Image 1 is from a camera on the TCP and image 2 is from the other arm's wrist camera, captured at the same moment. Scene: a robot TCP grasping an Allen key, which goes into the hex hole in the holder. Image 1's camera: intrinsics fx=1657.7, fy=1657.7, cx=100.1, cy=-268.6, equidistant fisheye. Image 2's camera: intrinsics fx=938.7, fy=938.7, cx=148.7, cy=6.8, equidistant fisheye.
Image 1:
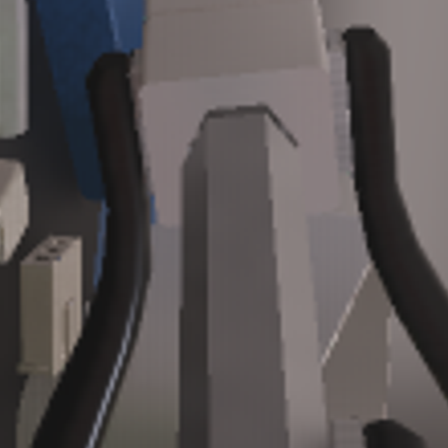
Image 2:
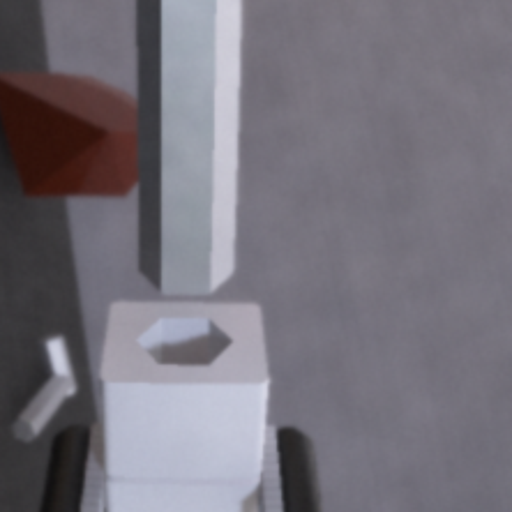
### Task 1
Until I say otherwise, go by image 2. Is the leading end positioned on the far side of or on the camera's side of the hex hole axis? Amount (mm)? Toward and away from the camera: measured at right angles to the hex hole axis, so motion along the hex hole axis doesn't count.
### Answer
far side, 3.1 mm
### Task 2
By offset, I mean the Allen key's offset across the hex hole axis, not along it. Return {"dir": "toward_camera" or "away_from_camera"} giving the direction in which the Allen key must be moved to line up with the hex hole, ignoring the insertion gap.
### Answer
{"dir": "toward_camera"}
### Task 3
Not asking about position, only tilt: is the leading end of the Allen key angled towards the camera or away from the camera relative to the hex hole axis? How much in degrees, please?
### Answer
0°
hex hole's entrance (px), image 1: (241, 149)
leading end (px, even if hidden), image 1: (240, 155)
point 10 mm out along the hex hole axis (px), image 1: (244, 211)
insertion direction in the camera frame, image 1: [0.05, -0.30, 0.95]
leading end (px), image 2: (186, 277)
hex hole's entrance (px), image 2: (184, 340)
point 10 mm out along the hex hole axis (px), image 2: (186, 259)
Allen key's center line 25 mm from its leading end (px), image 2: (188, 49)
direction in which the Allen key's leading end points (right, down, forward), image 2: [0.00, 0.97, 0.25]
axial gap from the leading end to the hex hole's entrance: 6.0 mm
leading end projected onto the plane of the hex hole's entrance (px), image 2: (185, 324)
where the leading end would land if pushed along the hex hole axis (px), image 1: (238, 119)
